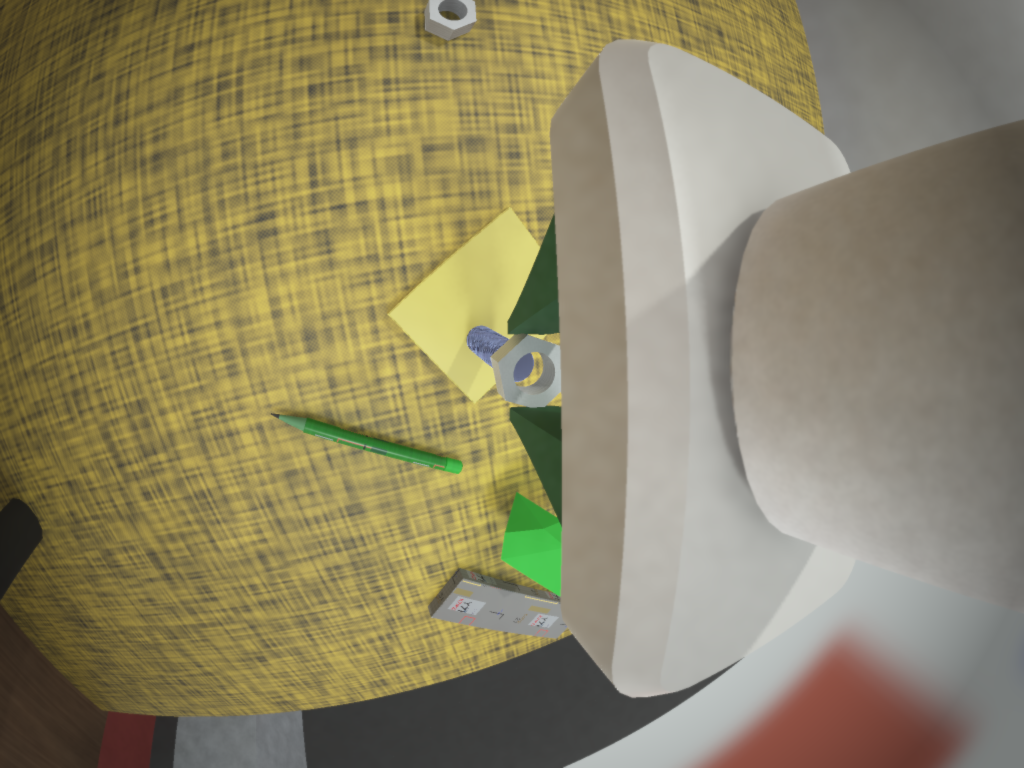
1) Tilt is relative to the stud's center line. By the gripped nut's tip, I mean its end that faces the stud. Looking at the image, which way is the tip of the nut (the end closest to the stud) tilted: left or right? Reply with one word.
right
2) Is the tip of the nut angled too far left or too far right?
Too far right
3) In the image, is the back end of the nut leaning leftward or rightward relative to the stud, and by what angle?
Leftward, 7°
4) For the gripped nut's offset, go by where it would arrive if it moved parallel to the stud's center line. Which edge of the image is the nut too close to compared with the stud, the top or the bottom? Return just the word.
top
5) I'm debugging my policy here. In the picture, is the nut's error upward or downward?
Upward
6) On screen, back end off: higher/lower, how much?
Higher, 5°
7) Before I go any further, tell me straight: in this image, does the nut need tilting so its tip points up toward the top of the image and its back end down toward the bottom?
Yes
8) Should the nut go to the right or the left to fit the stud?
It should go to the right.
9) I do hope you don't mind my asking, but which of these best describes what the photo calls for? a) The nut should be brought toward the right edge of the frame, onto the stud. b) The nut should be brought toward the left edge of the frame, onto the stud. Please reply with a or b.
a
